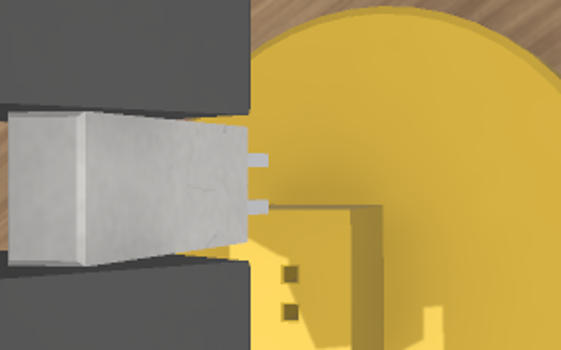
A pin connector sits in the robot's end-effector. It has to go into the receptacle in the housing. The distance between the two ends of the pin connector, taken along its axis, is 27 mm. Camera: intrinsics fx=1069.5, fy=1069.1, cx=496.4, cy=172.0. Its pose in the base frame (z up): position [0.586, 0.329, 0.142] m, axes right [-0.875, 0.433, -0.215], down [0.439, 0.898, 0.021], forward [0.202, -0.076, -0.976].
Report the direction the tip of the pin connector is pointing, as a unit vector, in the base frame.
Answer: [0.02, 0.01, -1.00]
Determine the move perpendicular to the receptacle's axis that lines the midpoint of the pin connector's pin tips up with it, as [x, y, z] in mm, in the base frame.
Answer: [8.6, 7.5, 0.0]
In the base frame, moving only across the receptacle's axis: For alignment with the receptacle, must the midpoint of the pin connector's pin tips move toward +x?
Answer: Yes
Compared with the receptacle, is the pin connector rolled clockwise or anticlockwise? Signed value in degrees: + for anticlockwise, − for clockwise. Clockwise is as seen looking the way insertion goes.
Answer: 0
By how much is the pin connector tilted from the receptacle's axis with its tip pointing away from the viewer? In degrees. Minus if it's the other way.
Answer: 1
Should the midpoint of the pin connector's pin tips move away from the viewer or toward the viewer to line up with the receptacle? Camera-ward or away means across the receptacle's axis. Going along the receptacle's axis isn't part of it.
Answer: Away
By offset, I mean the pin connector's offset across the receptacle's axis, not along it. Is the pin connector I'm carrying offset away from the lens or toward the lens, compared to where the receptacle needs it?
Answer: It's offset toward the lens.
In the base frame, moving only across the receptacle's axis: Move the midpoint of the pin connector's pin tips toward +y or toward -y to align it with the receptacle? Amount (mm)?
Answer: +y, 8 mm
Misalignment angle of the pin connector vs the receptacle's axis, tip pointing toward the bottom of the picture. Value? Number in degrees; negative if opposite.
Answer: 1
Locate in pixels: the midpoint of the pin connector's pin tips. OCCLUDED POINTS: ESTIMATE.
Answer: [261, 183]
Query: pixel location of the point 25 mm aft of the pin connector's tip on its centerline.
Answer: [67, 188]
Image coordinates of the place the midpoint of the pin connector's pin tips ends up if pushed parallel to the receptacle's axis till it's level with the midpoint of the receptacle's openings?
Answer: [334, 178]
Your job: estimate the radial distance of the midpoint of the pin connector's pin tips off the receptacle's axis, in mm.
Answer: 11 mm
